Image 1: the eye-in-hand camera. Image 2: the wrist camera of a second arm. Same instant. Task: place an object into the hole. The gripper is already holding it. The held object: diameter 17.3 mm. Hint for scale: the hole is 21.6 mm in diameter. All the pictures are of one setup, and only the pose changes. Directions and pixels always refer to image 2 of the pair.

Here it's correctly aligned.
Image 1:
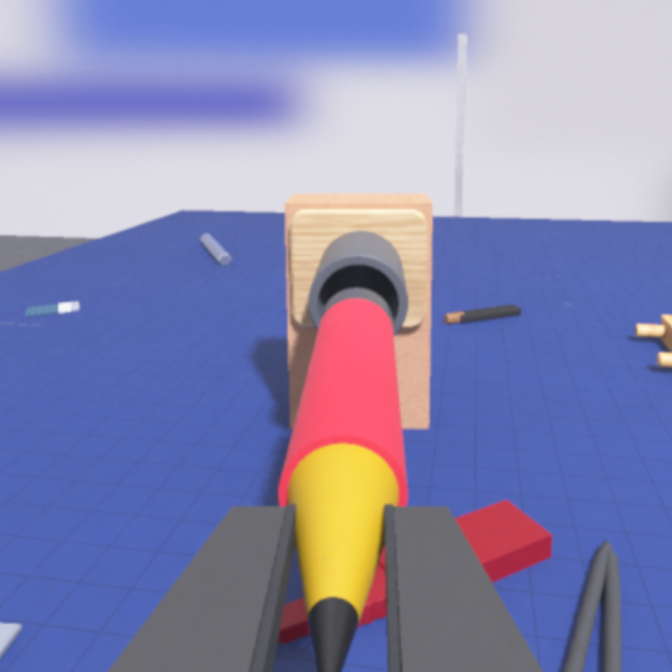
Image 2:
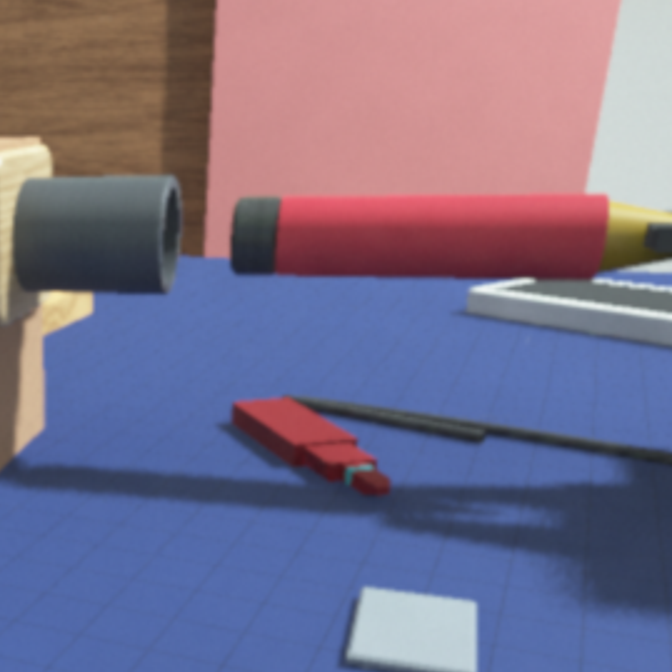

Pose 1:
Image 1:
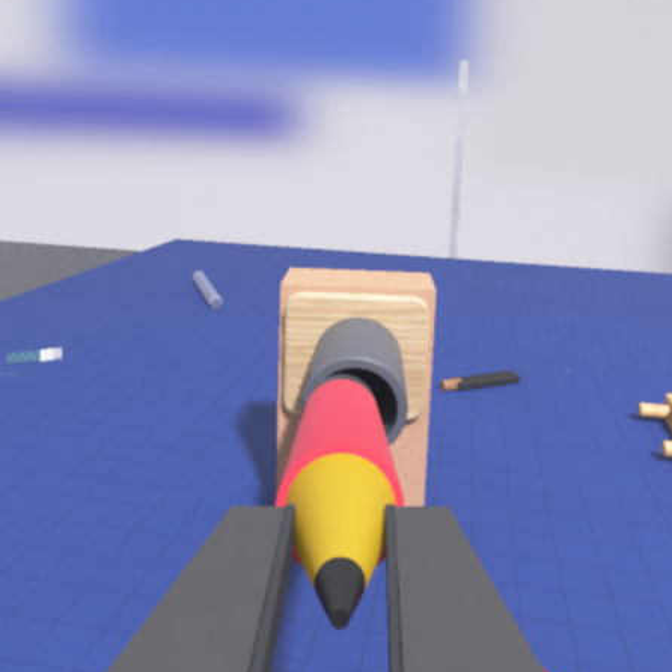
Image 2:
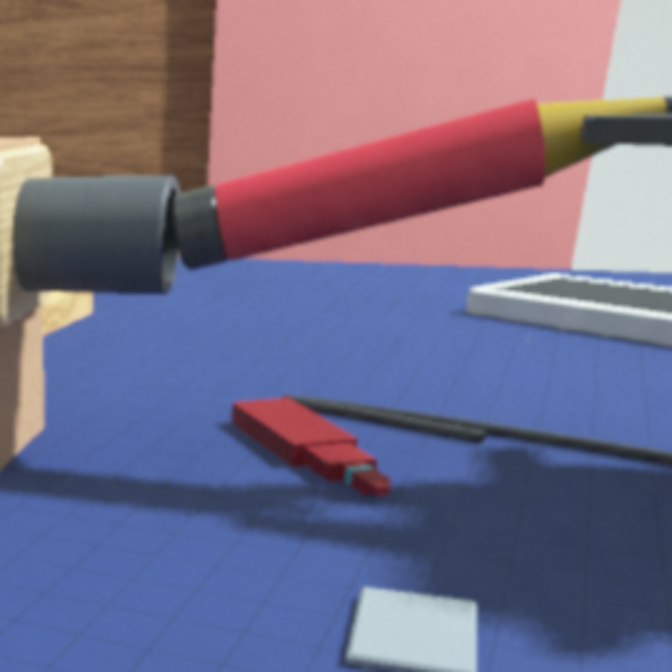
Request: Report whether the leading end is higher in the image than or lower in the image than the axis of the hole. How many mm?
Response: 0 mm

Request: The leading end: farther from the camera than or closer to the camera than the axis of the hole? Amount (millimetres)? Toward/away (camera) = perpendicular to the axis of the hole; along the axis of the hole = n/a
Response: 3 mm closer

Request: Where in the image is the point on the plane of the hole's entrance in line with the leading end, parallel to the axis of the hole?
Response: (168, 234)

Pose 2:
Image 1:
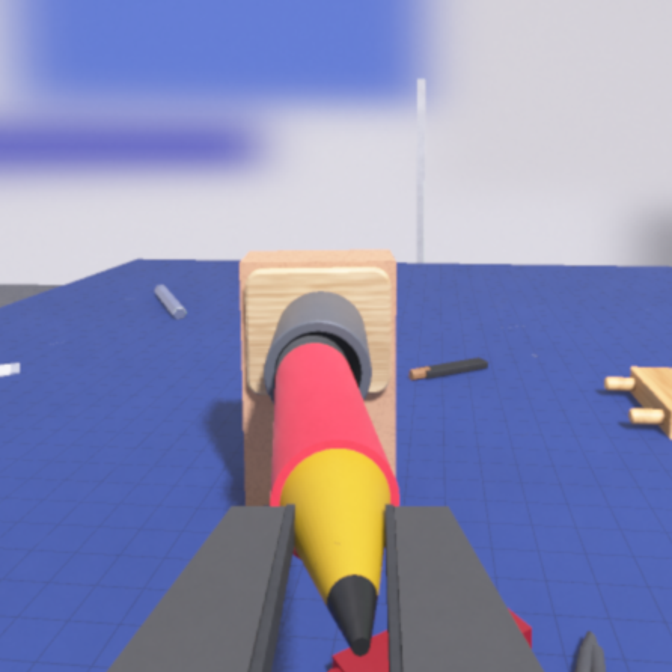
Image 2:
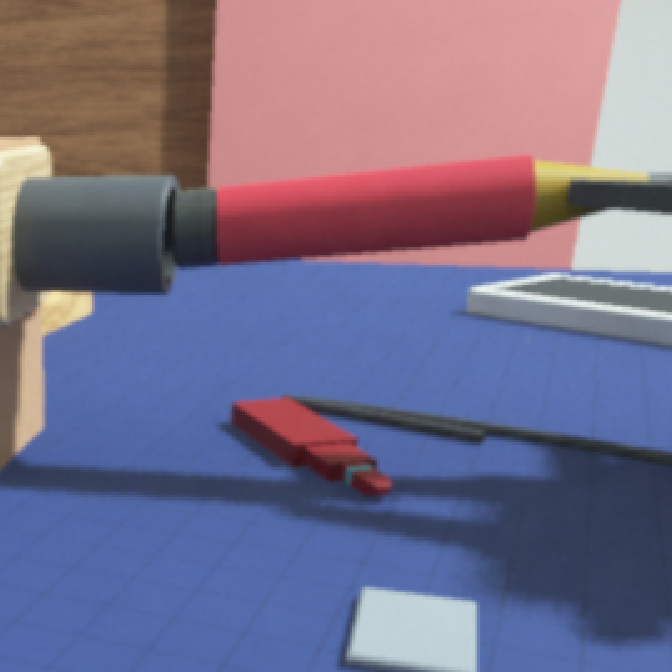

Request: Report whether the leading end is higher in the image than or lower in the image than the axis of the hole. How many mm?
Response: 1 mm higher

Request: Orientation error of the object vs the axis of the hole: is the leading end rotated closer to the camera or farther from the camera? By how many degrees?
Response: 4° closer

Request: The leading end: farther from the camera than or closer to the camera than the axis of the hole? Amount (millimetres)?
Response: 2 mm closer

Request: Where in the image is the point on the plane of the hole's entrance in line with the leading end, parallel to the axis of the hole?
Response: (170, 231)
